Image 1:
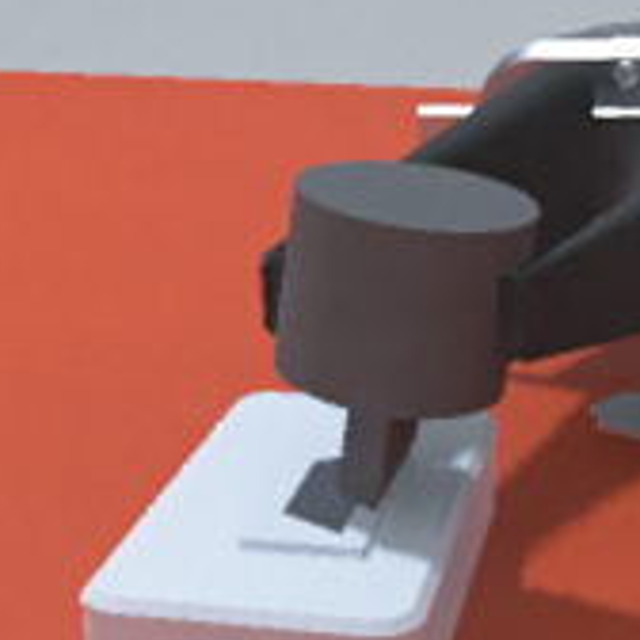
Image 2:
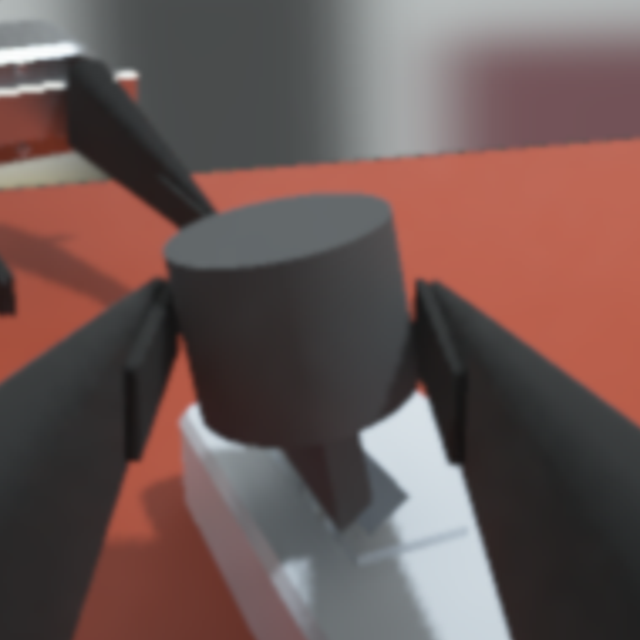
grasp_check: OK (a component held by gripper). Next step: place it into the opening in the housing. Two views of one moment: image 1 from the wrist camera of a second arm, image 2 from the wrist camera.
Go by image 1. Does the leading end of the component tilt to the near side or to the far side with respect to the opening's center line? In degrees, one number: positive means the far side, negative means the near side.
3
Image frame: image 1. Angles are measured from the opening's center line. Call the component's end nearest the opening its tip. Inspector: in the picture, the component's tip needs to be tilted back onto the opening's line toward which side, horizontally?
Right
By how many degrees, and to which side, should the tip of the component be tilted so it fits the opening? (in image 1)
7° to the right
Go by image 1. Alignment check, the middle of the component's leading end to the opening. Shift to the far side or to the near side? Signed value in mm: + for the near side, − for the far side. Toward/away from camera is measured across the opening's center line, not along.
2.8
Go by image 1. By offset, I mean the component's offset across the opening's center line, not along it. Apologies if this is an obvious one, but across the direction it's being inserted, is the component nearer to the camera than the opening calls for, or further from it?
further
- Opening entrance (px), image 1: (331, 488)
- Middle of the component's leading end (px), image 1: (373, 471)
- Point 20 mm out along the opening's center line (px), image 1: (331, 370)
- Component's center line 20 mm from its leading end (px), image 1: (391, 356)
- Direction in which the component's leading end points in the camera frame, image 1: [-0.10, 0.86, 0.50]
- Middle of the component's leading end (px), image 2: (327, 480)
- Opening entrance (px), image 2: (351, 471)
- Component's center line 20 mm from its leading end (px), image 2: (306, 373)
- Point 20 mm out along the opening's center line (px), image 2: (347, 365)
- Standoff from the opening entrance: 1.8 mm
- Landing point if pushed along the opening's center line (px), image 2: (328, 490)
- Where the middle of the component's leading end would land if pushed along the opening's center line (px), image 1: (373, 481)
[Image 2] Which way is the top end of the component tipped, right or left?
It's tipped left.
